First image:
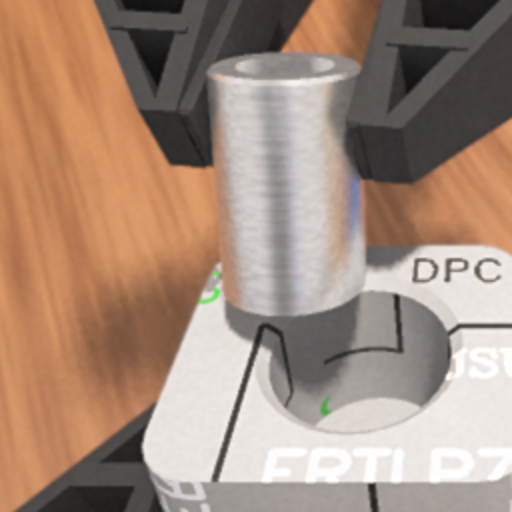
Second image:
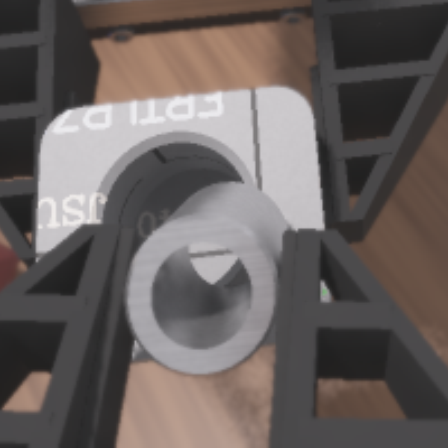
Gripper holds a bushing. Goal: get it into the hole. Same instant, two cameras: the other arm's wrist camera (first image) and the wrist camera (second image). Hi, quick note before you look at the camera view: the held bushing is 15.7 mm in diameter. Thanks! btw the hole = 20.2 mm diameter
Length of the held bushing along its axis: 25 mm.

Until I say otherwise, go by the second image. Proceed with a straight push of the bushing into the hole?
No. Swing the bushing's rear end 16.8° toward the top of the picture, pivoting on its leading end. Move the bushing 8.0 mm to the left and 4.2 mm toward the top of the picture. Then slide it straight in.
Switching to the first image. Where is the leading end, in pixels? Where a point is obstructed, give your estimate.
(295, 281)
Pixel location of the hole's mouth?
(360, 346)
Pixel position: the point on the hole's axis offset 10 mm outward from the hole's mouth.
(352, 279)
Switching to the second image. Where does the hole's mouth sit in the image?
(174, 215)
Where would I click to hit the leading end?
(228, 245)
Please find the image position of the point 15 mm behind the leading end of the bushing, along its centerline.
(213, 272)
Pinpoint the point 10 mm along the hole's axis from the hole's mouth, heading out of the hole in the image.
(161, 204)
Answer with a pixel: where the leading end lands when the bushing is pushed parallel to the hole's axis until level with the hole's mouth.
(232, 249)
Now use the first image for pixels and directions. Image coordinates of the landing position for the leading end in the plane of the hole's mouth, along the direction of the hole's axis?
(301, 312)
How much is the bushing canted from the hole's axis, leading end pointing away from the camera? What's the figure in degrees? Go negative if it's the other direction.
-15.9
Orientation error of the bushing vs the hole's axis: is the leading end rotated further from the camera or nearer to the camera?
Nearer
